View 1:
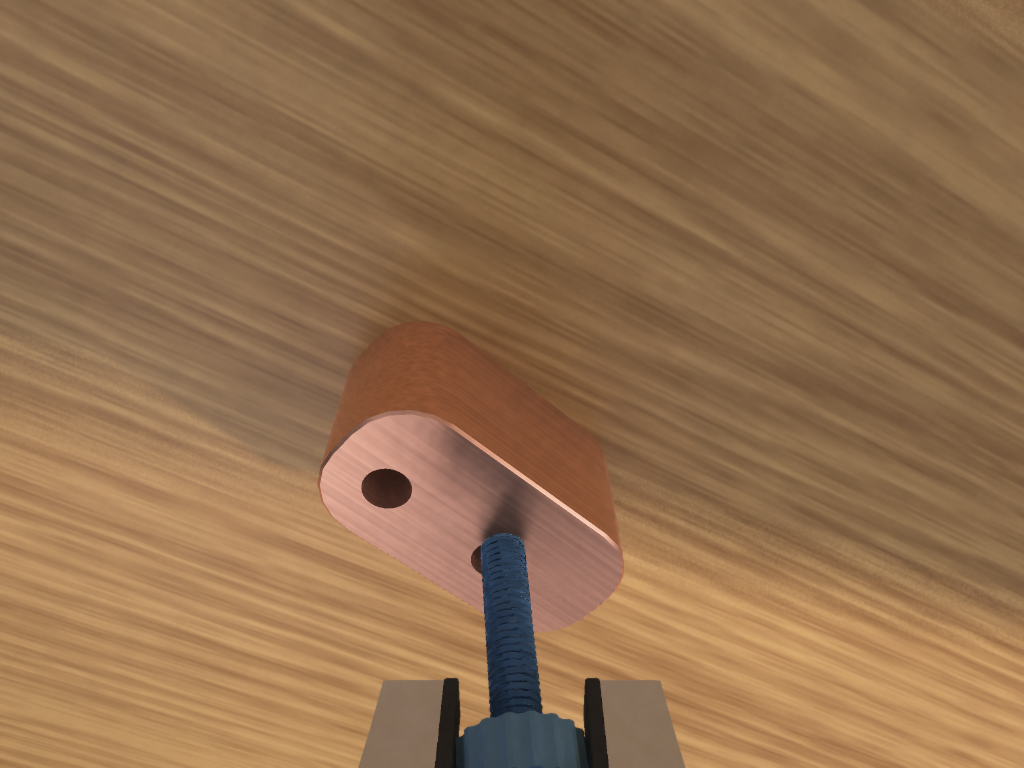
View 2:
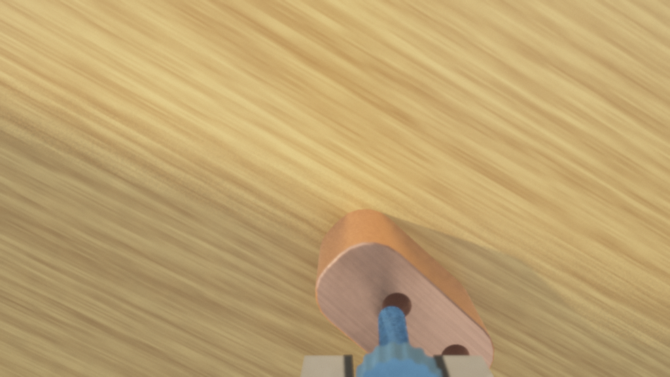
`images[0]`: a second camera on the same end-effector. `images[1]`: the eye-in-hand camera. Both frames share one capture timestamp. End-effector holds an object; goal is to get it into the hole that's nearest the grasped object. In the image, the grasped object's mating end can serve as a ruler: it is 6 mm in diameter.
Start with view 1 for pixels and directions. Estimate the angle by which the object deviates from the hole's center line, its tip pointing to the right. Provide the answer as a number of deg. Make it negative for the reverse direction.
-4
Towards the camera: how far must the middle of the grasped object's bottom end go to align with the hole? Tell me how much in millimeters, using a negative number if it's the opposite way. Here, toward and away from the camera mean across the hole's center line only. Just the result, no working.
-2.8
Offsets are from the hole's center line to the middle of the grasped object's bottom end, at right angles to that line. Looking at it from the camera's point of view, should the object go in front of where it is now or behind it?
behind
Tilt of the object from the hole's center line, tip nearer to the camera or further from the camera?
nearer
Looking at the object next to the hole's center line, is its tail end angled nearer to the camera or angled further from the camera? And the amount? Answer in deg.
further, 8°
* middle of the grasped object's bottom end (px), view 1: x=502, y=546
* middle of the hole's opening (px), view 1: x=494, y=559
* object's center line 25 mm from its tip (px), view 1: x=517, y=725
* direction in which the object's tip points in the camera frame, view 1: [-0.08, -0.63, 0.77]
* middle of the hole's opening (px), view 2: x=396, y=306
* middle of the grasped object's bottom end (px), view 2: x=391, y=318
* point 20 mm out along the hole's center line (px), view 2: x=408, y=360
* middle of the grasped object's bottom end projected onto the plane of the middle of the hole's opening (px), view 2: x=391, y=317
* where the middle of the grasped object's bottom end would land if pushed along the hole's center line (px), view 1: x=502, y=544
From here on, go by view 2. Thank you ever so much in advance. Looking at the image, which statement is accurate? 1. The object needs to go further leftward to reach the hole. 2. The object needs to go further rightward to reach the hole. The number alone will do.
2
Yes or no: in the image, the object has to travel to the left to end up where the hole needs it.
No
